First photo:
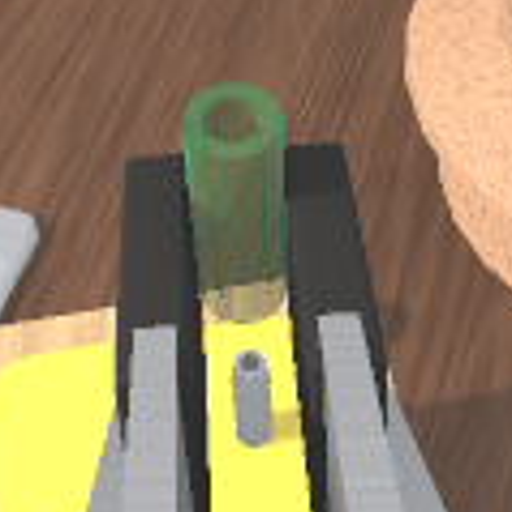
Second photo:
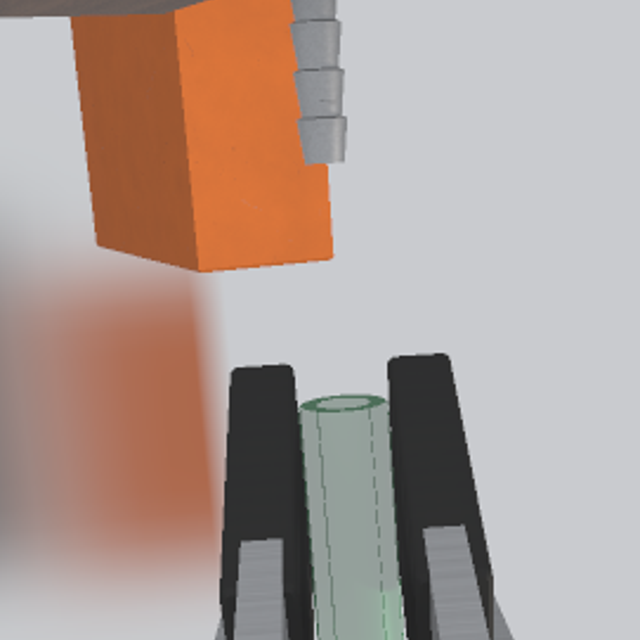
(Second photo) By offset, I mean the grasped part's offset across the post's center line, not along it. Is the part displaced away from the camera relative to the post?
No
